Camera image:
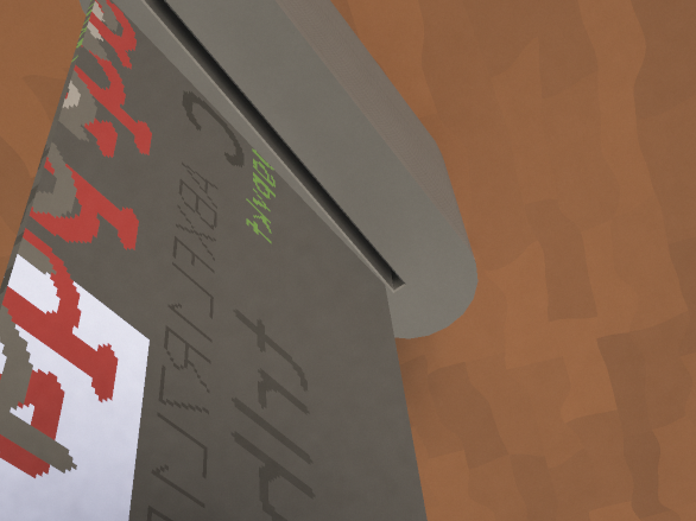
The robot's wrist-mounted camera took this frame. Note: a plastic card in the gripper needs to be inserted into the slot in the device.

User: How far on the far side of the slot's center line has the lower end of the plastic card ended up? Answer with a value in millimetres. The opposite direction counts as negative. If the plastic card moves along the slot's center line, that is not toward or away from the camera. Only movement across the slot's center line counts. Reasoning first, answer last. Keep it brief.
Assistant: Leading end at (259, 157), slot at (278, 146)
Gap along the axis ≈ 5.7 mm
Pushed straight in, it lands at (260, 140)
Its miss has a component of 4.6 px toward the camera
Scale that way ≈ 7.29 px/mm
Offset = 4.6 / 7.29 = 0.6 mm
So: -0.6
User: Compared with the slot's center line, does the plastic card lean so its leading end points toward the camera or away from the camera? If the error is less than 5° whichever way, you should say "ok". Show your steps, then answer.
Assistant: If it were straight, the plastic card would be seen about 23° from end-on
It's seen about 31° from end-on
Its back end leans 31 - 23 = 8° away from the camera, so its leading end points toward the camera
So: Toward
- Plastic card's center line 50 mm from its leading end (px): (265, 470)
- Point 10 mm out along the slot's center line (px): (276, 178)
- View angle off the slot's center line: 22°
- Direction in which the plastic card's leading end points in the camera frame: [-0.05, -0.69, 0.72]
